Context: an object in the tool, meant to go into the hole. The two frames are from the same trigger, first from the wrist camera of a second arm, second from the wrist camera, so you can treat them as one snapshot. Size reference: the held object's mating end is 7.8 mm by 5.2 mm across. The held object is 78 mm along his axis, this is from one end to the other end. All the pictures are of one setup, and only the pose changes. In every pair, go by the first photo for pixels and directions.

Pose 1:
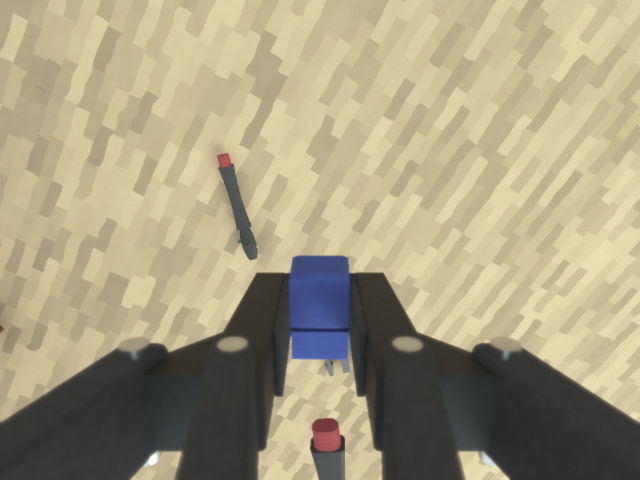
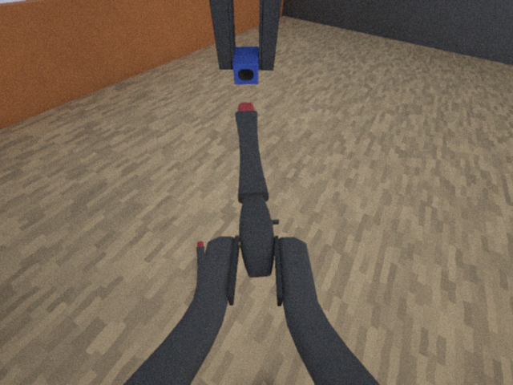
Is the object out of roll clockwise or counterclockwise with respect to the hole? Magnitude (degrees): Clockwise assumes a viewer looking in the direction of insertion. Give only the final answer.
0°
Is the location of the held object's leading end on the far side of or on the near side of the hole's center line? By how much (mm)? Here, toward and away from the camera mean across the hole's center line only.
Far side, 1 mm
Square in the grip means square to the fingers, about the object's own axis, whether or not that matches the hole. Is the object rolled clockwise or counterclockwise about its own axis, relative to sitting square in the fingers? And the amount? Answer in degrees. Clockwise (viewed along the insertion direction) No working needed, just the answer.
0°
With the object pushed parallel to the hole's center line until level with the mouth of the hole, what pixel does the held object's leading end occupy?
(325, 343)

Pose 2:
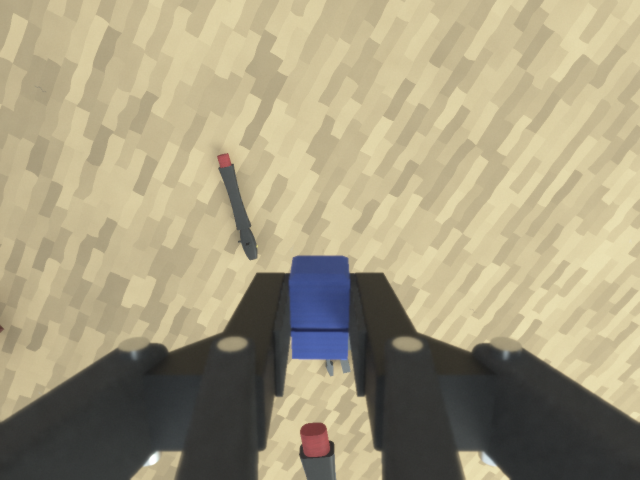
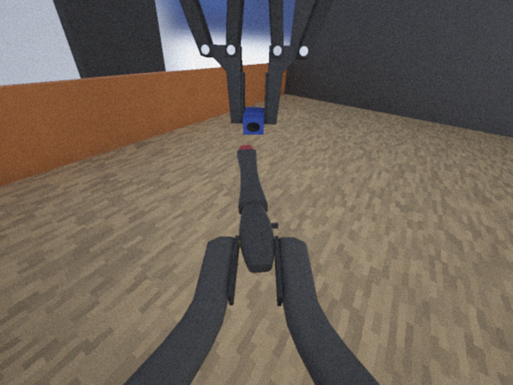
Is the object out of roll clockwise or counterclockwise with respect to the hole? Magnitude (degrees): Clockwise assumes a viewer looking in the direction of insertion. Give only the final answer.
0°
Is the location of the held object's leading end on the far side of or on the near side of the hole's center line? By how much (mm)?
0 mm
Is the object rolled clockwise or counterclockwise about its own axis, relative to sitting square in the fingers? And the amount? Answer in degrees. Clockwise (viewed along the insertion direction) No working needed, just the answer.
0°
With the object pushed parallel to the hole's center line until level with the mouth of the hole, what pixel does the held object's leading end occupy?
(311, 345)

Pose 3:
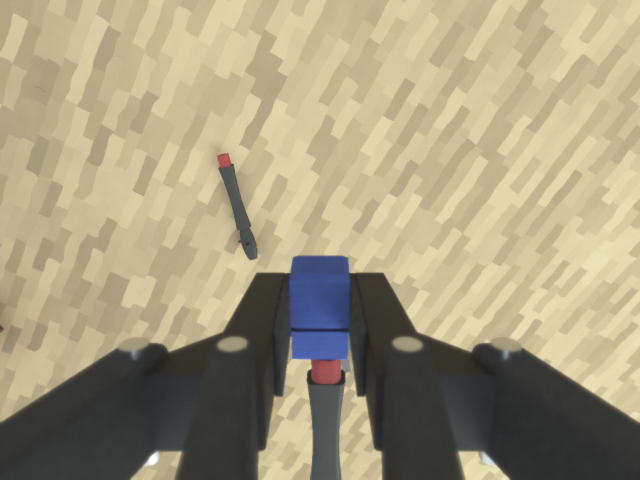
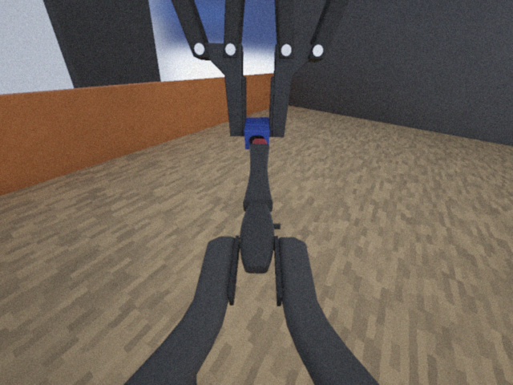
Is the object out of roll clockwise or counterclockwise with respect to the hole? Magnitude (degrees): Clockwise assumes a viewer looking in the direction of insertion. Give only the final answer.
0°
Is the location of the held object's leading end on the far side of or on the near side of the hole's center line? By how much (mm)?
0 mm
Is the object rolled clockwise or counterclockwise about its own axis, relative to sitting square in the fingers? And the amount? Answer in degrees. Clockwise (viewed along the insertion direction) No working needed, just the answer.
0°
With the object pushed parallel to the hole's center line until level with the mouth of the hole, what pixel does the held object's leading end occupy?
(326, 345)

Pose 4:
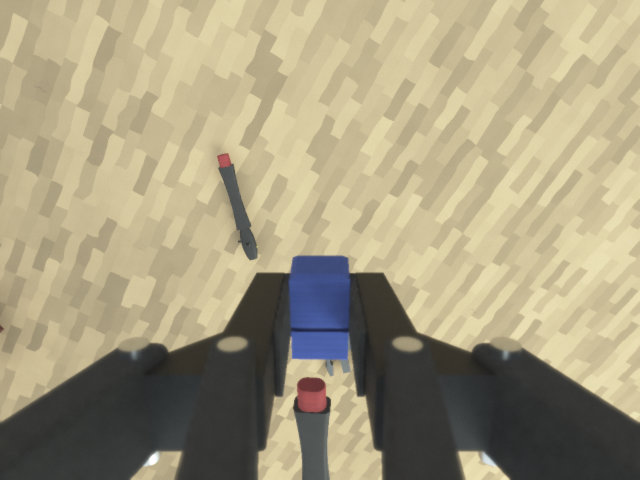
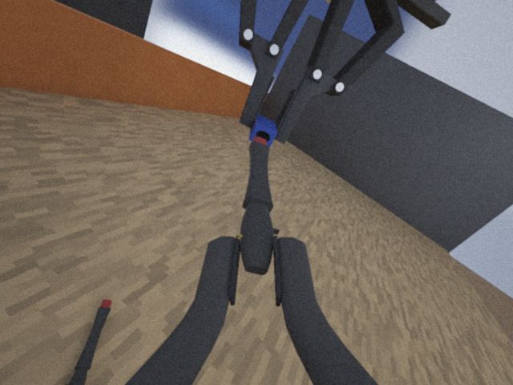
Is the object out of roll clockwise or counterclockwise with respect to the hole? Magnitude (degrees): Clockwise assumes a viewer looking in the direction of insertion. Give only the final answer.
Counterclockwise, 3°
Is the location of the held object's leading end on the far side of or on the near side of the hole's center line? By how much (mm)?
0 mm
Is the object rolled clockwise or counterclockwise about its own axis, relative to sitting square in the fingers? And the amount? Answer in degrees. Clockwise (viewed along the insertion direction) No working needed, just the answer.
Clockwise, 21°
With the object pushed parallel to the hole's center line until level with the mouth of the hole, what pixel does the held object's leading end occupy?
(310, 347)

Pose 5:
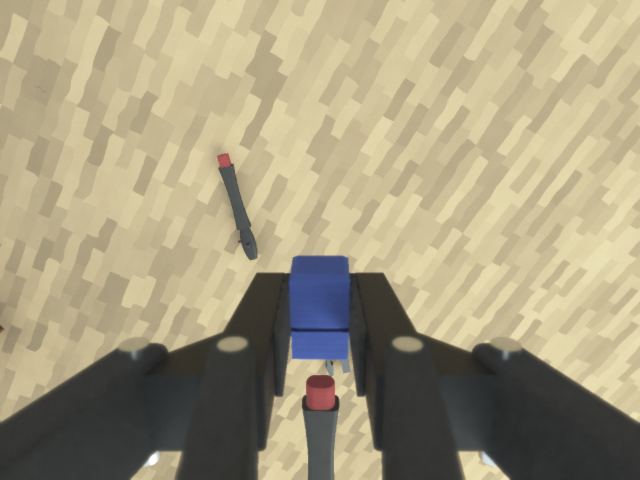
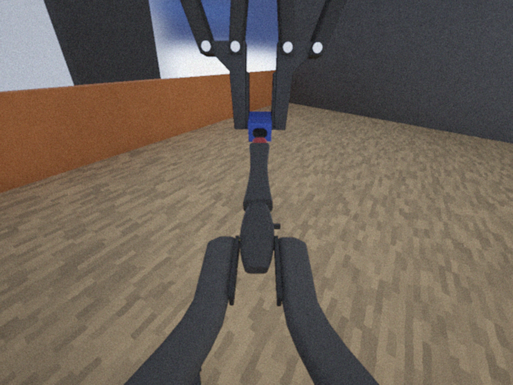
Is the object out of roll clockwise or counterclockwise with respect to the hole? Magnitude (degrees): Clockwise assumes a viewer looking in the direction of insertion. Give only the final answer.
0°
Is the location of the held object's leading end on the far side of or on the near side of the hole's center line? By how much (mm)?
0 mm
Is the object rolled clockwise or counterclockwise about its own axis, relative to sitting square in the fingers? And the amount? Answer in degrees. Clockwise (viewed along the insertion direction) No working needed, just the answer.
0°
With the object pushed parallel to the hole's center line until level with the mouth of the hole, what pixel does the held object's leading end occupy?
(320, 345)

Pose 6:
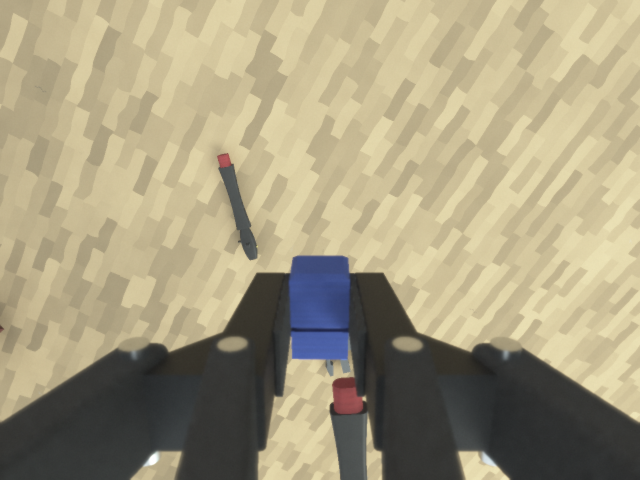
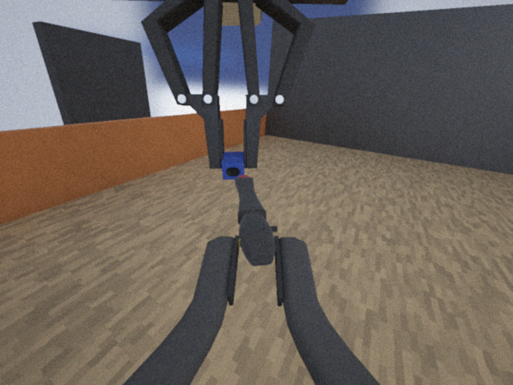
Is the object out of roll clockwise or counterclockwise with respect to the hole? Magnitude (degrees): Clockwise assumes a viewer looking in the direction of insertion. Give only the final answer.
0°
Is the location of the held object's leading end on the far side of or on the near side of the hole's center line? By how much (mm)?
0 mm
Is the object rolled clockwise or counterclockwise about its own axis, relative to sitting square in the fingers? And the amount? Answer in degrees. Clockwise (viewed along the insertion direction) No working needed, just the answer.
Counterclockwise, 1°
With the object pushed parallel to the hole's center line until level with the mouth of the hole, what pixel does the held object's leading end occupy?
(347, 347)
